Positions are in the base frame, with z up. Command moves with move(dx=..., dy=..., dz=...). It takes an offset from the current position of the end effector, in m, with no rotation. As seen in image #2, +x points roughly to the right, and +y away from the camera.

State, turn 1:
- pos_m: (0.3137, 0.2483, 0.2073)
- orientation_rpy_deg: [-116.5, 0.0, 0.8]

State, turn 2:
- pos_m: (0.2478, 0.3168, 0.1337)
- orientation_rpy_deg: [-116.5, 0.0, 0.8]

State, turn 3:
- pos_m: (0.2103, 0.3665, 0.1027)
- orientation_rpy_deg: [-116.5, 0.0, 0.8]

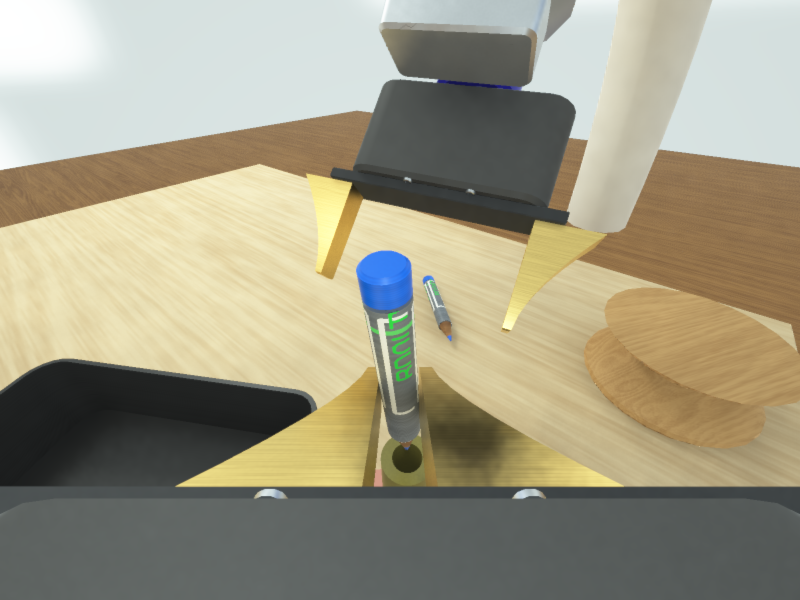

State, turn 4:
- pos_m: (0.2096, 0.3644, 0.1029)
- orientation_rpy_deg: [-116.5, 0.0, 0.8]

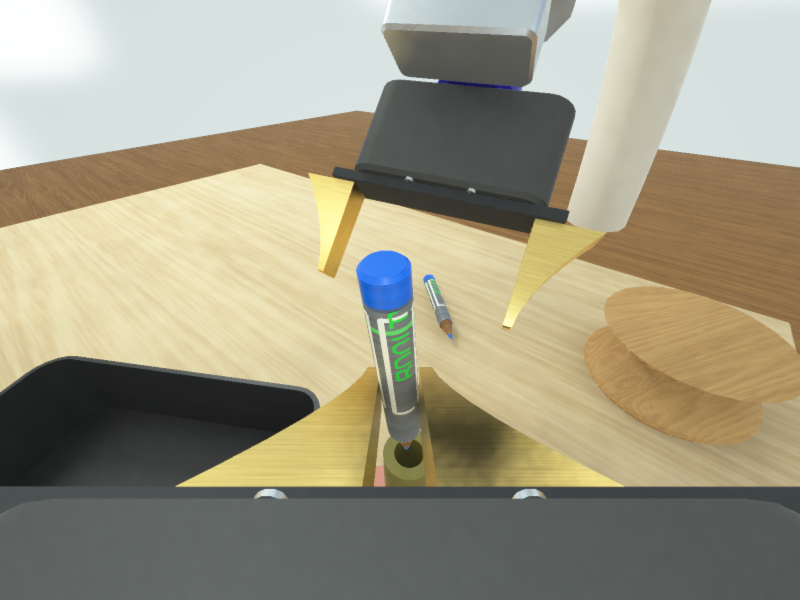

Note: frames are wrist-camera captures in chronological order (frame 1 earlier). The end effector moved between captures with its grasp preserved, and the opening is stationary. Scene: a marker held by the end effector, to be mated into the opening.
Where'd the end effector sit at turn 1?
(0.3137, 0.2483, 0.2073)

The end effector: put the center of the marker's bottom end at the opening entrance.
move(dx=0.0010, dy=0.0020, dz=-0.0072)
